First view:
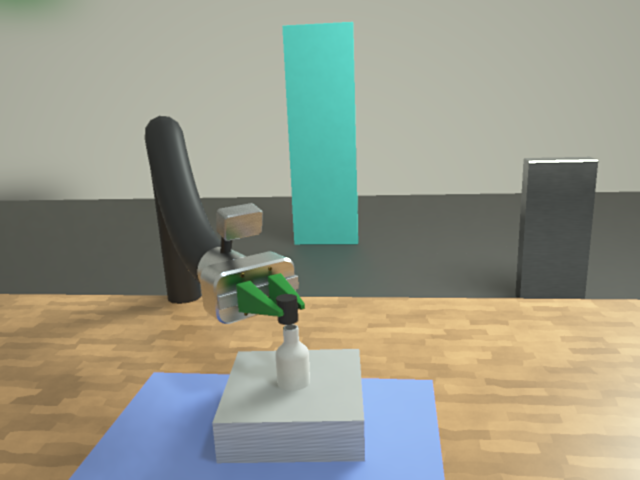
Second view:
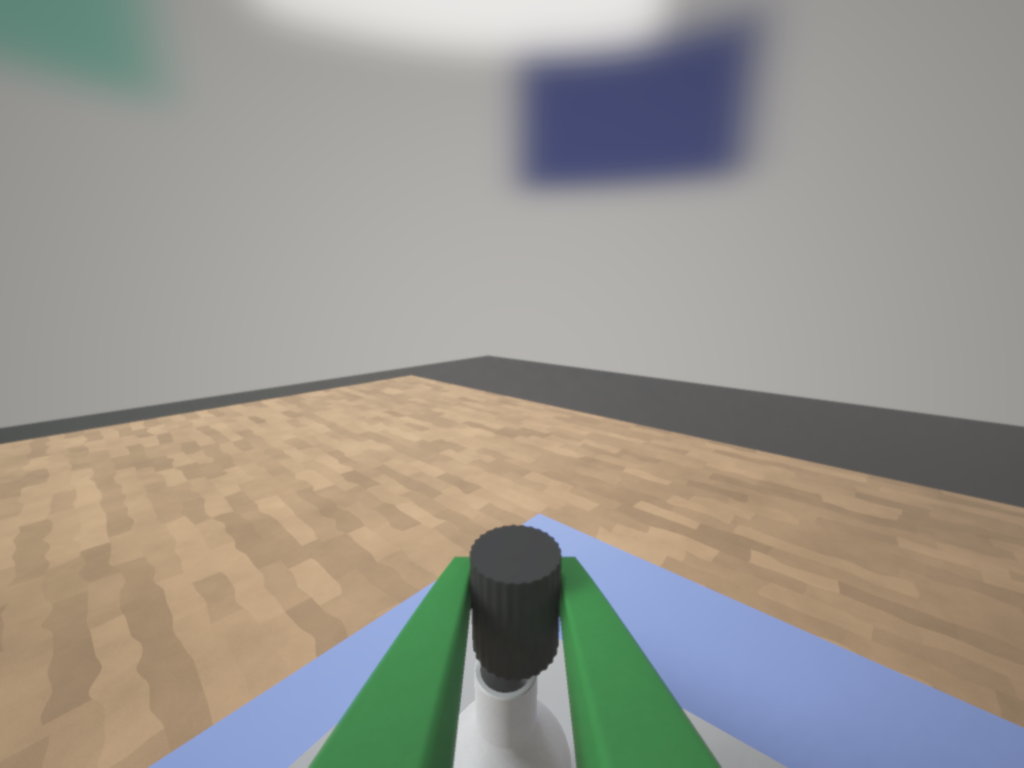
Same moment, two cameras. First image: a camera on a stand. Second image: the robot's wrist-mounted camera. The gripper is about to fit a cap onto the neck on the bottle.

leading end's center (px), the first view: (288, 320)
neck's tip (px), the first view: (290, 327)
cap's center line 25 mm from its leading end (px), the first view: (286, 297)
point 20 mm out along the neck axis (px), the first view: (289, 309)
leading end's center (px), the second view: (515, 639)
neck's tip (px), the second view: (506, 667)
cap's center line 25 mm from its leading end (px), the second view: (515, 552)
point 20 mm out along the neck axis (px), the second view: (505, 599)
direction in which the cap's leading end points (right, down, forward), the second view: [0.00, 0.97, 0.24]
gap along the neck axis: 8.1 mm
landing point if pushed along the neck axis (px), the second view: (515, 666)
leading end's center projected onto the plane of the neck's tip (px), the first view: (288, 328)
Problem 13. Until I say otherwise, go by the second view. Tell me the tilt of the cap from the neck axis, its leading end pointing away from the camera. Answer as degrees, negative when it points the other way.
1
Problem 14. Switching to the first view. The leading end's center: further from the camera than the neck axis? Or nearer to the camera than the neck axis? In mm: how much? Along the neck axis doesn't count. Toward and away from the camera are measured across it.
nearer, 1.5 mm
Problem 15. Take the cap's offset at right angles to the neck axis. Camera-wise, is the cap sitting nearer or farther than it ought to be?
nearer
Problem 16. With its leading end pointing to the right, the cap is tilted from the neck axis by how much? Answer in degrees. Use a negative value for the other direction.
1
